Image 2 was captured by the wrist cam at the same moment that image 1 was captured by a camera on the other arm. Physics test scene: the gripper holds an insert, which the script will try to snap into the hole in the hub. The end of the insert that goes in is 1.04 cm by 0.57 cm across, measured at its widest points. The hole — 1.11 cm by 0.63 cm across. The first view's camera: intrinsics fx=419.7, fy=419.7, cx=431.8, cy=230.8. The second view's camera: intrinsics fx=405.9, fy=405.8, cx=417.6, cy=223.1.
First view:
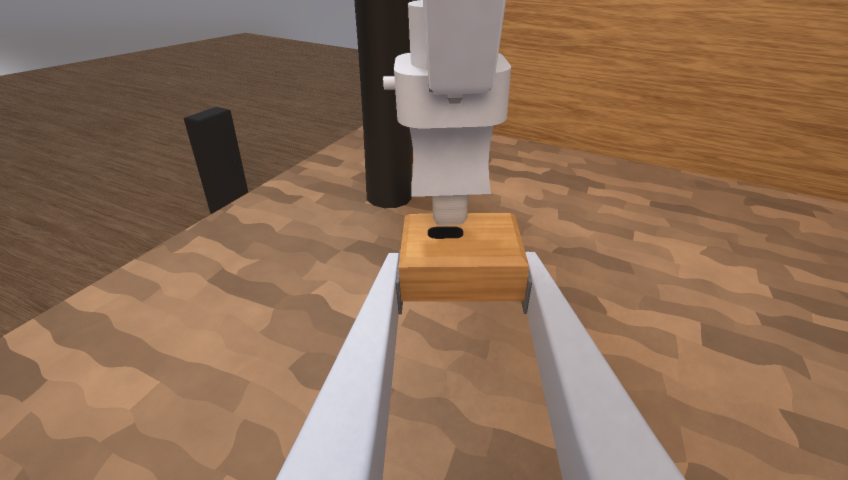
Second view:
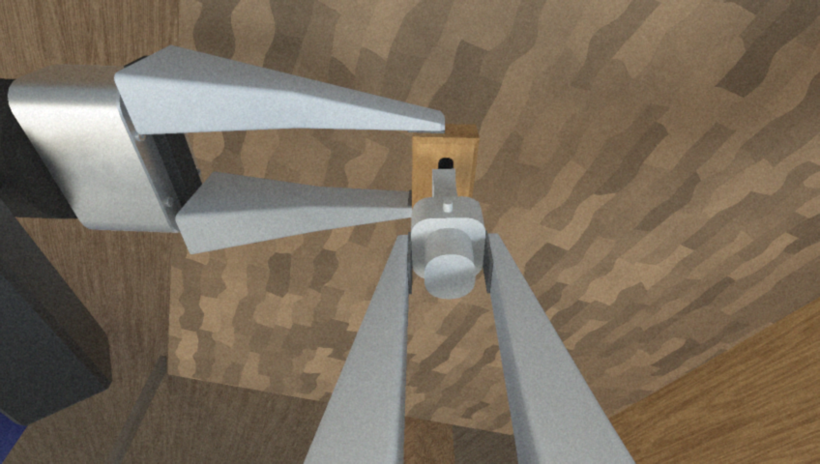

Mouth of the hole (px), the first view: (445, 232)
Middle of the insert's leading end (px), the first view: (450, 220)
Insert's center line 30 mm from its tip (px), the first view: (450, 126)
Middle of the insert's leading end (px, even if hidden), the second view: (442, 178)
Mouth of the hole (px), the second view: (445, 169)
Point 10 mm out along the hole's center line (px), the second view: (446, 181)
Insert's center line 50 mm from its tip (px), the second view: (448, 257)
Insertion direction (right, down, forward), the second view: [0.01, -0.61, 0.79]
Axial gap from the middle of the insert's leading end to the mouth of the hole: 5 mm
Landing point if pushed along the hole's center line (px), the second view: (441, 171)
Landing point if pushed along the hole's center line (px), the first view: (449, 235)
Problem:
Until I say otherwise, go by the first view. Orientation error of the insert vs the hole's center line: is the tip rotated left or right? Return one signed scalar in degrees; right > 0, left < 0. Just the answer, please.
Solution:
0
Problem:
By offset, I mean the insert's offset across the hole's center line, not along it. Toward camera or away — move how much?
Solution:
1 mm away from the camera.
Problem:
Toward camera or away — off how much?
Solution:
1 mm toward the camera.
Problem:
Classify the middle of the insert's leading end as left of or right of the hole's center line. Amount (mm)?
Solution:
Right, 1 mm
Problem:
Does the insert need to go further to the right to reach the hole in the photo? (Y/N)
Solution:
N
